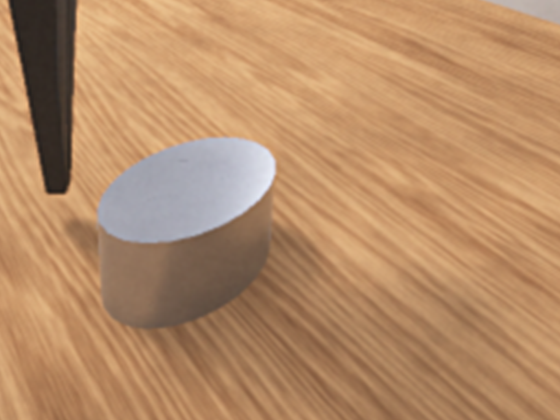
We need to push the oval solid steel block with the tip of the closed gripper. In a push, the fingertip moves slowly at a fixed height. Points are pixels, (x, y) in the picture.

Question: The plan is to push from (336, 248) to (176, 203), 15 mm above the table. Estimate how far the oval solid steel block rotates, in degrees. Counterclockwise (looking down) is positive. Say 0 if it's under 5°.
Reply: 46
